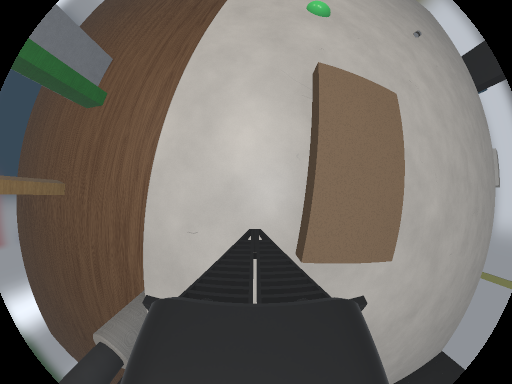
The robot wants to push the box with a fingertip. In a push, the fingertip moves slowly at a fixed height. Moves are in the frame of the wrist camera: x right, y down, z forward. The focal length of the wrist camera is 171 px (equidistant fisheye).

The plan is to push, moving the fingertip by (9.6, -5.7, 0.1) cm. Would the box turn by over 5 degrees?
Yes.

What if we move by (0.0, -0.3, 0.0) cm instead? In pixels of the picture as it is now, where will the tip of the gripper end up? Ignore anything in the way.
(255, 228)
